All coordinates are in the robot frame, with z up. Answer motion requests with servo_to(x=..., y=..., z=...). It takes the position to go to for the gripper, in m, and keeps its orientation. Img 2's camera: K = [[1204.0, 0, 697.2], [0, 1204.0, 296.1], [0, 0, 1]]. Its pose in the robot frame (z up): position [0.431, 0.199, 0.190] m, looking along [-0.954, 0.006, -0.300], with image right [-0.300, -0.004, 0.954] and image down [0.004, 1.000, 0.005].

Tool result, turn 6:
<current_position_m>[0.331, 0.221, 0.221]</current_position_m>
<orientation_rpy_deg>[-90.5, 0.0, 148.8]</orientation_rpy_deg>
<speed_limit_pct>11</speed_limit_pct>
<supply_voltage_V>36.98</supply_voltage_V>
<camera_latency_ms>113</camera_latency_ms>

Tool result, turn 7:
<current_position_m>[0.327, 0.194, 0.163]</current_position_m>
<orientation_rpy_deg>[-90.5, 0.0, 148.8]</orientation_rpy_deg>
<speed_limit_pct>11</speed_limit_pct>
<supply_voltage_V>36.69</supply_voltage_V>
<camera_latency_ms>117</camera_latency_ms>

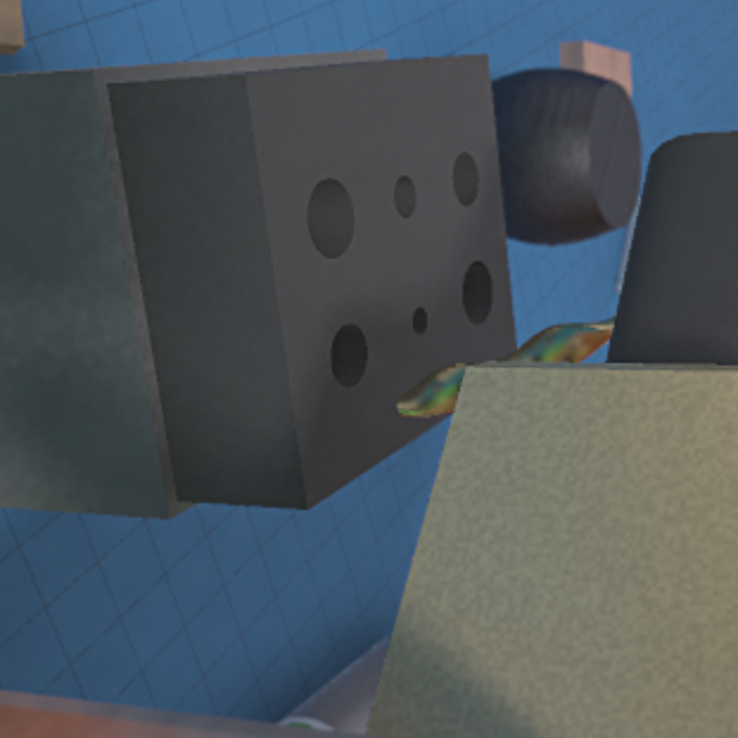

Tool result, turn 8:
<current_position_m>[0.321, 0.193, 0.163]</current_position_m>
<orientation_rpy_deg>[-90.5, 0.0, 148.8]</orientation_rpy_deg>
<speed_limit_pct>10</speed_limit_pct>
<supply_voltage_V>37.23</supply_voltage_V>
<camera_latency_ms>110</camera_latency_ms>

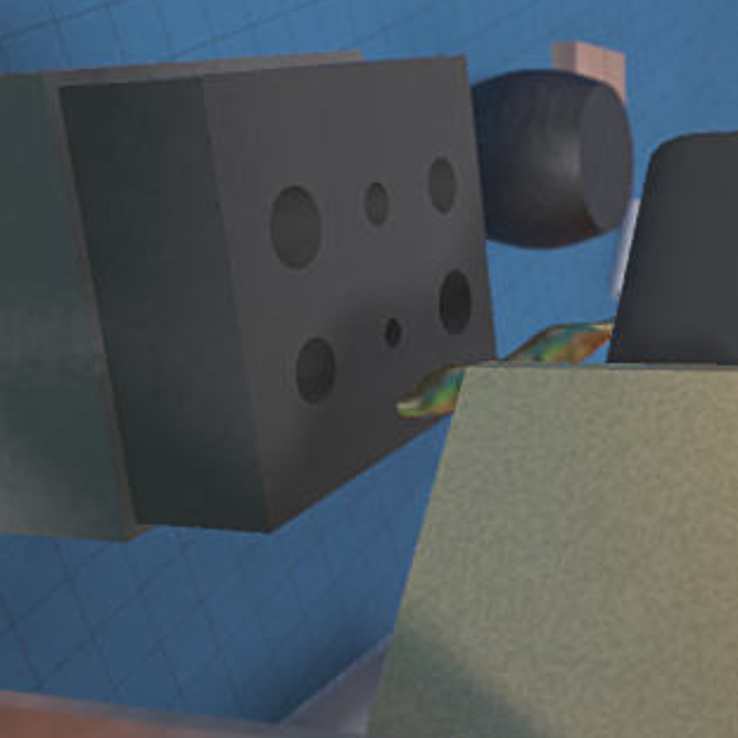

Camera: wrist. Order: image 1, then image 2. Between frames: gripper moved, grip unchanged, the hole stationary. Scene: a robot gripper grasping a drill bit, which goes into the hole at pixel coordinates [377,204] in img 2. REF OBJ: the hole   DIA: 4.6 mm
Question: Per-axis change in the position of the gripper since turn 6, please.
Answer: [-0.010, -0.028, -0.058]

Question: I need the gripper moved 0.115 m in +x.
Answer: servo_to(x=0.436, y=0.193, z=0.163)
